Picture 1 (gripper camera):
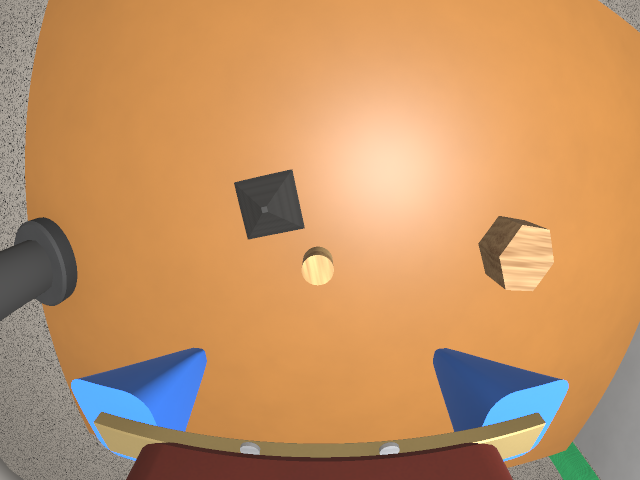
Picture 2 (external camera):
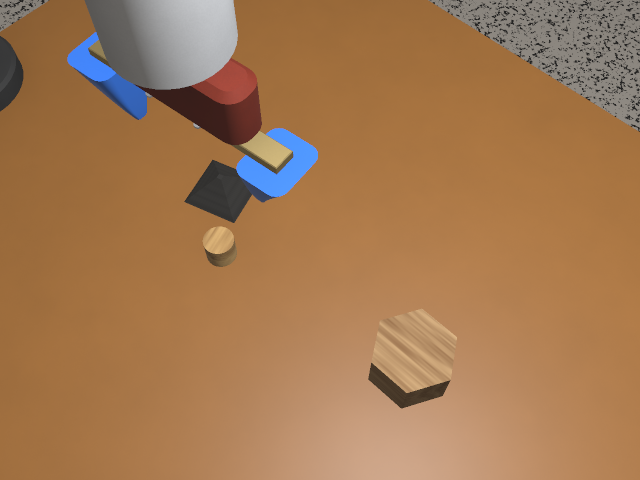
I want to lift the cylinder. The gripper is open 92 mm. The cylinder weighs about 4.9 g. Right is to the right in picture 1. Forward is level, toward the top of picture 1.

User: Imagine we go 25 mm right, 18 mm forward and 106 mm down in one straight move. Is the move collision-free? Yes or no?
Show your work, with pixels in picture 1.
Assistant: Path of the gripper's tip: (319, 361) to (355, 243)
Height above the table: 125 mm to 19 mm
Nothing is in the way.
Answer: Yes
